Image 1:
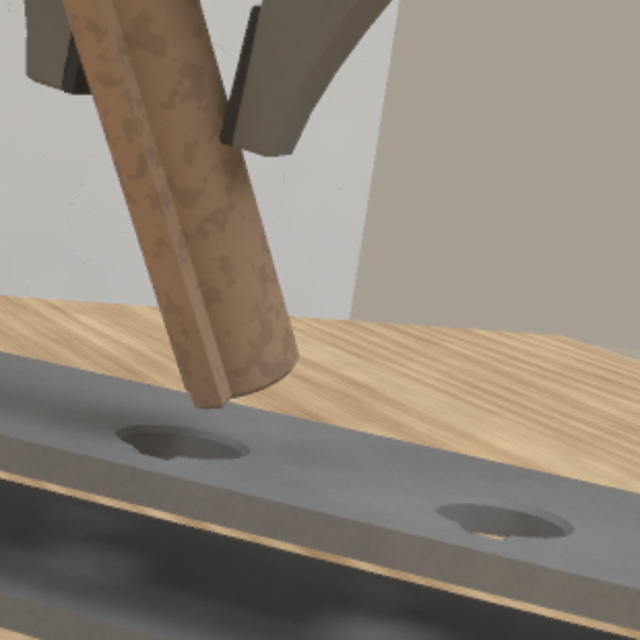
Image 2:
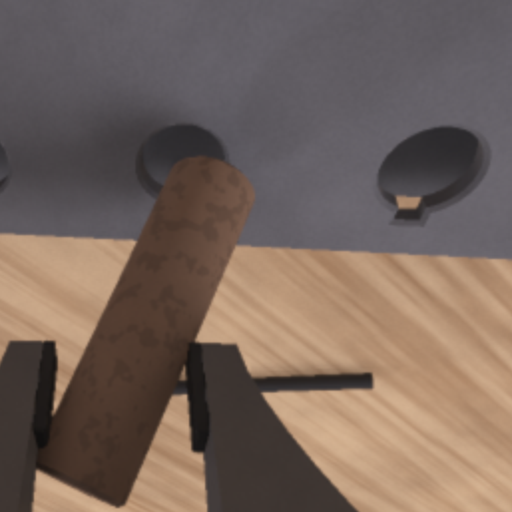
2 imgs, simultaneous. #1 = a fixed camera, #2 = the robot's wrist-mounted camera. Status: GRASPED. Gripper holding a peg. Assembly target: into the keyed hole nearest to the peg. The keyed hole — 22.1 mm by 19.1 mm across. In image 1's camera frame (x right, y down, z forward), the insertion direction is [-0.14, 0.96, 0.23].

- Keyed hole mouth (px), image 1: [183, 441]
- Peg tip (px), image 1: [243, 375]
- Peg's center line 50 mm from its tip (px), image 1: [148, 59]
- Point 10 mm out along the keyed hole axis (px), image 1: [191, 378]
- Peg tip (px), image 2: [212, 184]
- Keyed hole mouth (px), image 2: [181, 166]
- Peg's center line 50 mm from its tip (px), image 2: [115, 400]
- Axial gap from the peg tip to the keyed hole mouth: 12 mm
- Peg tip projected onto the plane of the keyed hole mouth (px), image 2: [215, 154]
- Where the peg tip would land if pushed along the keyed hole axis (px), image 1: [232, 448]
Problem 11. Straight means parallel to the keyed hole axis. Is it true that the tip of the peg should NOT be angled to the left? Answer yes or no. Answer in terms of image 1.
no
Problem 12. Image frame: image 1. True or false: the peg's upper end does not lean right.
true
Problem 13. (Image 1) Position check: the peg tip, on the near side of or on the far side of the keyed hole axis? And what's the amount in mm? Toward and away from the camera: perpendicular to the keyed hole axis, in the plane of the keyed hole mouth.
0 mm
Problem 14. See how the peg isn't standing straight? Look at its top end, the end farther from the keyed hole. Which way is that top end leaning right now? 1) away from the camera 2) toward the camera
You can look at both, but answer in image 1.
2
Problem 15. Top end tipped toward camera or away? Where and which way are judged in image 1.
toward
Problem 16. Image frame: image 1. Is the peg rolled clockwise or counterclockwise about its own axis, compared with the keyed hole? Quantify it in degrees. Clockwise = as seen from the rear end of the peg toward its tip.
Clockwise, 2°
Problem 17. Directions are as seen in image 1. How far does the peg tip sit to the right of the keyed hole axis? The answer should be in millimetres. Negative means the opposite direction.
8
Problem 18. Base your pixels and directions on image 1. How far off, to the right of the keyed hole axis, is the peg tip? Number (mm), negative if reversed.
8
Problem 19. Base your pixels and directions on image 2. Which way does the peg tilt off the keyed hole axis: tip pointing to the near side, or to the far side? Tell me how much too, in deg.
Near side, 21°
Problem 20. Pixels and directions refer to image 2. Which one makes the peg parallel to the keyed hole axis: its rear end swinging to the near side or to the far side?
Near side
